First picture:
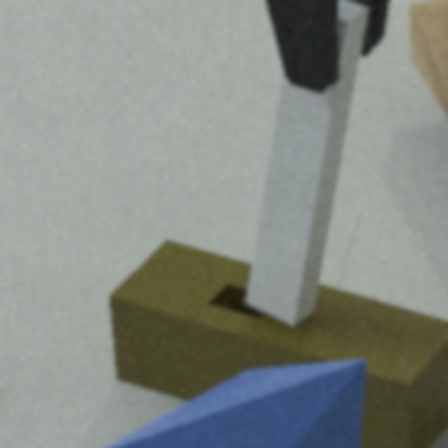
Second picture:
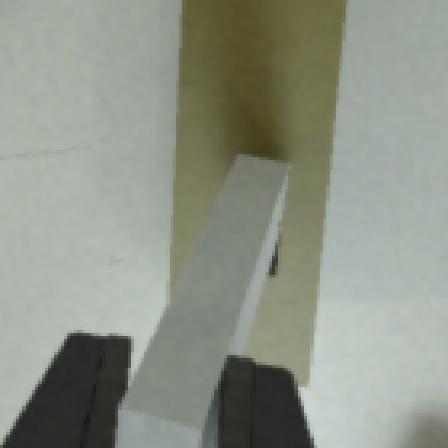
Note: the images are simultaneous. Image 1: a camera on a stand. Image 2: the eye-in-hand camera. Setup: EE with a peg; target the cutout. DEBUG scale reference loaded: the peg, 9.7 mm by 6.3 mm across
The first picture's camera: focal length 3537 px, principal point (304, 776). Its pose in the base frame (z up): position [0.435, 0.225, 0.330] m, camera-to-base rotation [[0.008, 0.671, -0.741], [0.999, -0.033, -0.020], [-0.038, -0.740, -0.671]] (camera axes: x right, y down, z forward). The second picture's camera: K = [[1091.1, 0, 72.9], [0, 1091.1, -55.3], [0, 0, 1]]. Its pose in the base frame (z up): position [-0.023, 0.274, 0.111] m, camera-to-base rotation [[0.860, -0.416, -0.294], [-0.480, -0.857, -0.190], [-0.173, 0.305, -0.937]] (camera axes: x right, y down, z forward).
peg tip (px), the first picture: (279, 307)
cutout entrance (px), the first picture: (243, 301)
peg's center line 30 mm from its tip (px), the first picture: (306, 150)
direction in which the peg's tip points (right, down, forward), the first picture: [-0.15, 0.76, 0.63]
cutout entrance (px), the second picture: (252, 240)
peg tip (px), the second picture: (258, 195)
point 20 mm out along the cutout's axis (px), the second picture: (249, 342)
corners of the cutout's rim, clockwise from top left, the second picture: (227, 202), (282, 208), (276, 277), (223, 271)
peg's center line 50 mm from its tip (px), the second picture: (170, 427)
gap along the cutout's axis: 1 mm
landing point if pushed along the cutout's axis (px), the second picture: (258, 190)
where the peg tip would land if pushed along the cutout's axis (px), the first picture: (280, 313)
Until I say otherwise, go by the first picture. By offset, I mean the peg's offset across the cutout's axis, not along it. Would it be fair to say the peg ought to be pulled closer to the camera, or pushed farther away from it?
pushed
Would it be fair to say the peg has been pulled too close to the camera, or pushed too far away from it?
pulled
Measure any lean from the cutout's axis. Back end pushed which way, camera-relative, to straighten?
Toward the camera.
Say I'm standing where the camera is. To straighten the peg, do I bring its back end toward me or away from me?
Toward
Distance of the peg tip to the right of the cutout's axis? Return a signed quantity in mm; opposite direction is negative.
6
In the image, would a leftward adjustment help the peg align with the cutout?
Yes
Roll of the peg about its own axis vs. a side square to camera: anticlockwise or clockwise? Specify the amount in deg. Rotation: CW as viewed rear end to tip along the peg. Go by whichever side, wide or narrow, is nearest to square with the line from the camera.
clockwise, 27.9°
